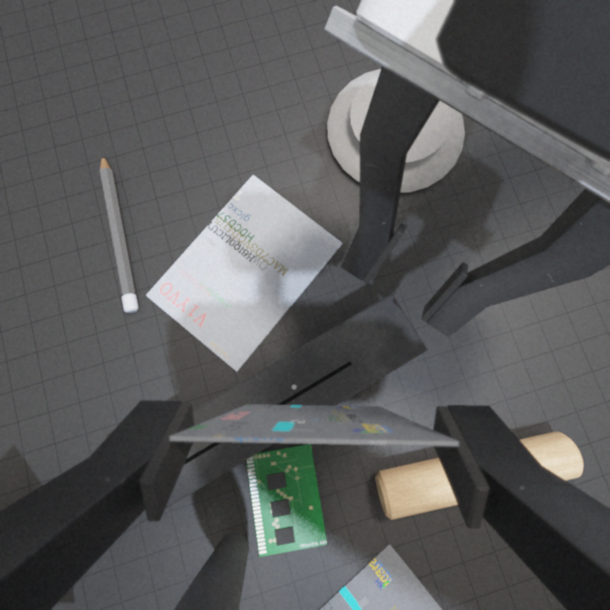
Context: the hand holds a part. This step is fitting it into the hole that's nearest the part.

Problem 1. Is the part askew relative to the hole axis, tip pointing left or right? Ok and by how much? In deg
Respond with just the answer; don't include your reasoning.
1° right

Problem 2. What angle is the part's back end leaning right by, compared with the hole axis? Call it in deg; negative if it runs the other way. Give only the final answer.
-1

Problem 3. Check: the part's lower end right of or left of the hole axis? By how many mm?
6.4 mm right

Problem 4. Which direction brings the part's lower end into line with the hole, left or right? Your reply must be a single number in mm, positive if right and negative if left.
-6.4

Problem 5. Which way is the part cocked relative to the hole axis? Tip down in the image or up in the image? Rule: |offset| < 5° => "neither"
neither

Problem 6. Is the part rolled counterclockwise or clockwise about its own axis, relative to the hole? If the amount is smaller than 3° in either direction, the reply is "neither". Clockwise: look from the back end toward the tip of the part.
Clockwise

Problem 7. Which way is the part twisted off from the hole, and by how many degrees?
Clockwise, 31°

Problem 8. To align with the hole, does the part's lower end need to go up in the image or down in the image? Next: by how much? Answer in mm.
3.9 mm up
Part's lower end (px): (313, 406)
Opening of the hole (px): (298, 394)
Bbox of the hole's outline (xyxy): [244, 361, 351, 427]
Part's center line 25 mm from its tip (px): (313, 411)
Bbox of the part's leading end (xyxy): [250, 404, 376, 408]
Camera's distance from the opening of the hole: 17.4 cm

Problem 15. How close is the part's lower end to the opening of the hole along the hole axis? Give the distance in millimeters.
Hard to tell when looking along the axis: roughly 2 to 20 mm. A look from the side would settle it.
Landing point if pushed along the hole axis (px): (312, 403)
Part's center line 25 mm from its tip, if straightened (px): (314, 413)
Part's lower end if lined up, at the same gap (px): (297, 396)
